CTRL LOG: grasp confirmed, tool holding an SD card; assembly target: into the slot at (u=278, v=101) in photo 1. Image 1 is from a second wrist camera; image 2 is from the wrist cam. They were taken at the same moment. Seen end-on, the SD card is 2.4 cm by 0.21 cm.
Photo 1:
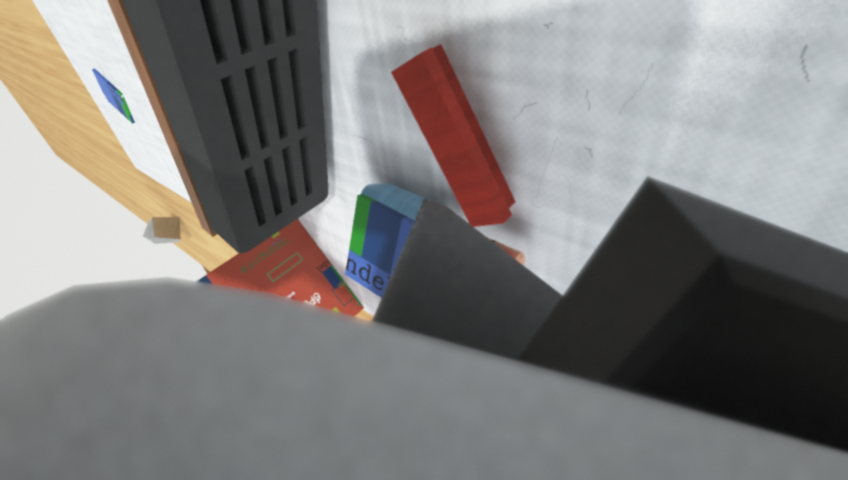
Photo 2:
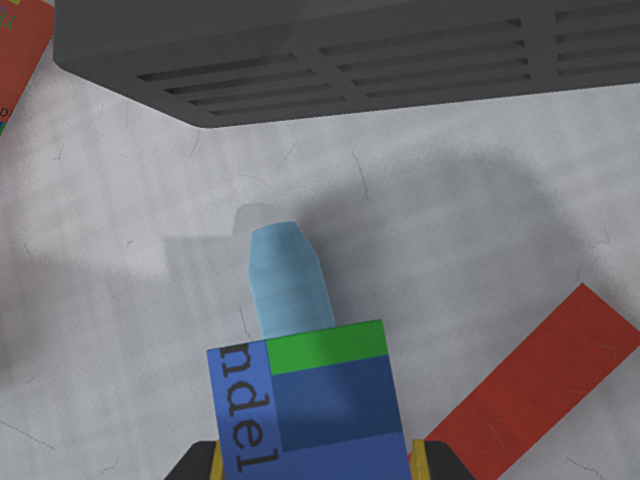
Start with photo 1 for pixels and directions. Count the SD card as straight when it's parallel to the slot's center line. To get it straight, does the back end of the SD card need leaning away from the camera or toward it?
Away from the camera
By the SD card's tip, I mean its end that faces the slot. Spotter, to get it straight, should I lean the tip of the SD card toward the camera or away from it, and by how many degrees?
Toward the camera, 8°
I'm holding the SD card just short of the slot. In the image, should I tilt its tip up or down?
Up
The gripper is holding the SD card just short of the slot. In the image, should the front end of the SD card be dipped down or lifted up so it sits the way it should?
up
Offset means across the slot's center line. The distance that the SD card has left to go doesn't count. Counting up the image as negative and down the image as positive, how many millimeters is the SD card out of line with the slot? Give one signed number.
+17.1 mm
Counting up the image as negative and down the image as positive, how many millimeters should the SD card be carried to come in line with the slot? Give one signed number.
-17.1 mm
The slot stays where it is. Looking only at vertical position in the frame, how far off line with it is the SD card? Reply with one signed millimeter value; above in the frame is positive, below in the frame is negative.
-17.1 mm
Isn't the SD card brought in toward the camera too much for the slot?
No
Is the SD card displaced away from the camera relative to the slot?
Yes
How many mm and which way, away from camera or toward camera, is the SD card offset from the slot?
10.1 mm away from the camera.
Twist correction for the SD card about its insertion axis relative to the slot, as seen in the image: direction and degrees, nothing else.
counterclockwise 22°
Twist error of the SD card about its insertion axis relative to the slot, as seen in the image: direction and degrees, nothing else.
clockwise 22°
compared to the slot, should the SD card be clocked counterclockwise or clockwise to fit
counterclockwise
